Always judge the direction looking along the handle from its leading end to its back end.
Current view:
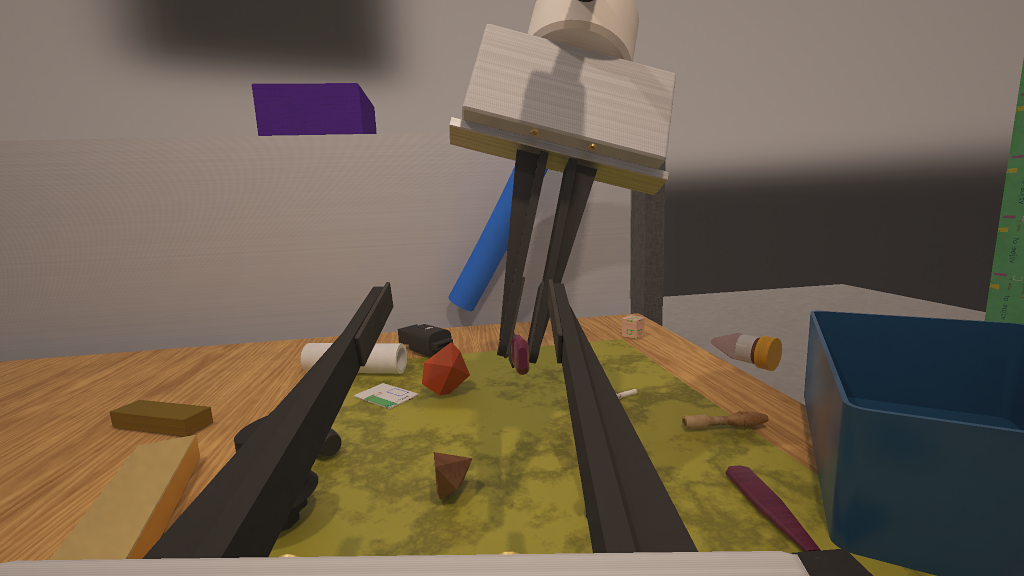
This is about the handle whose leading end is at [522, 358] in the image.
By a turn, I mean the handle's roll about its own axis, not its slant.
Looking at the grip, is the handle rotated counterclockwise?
yes
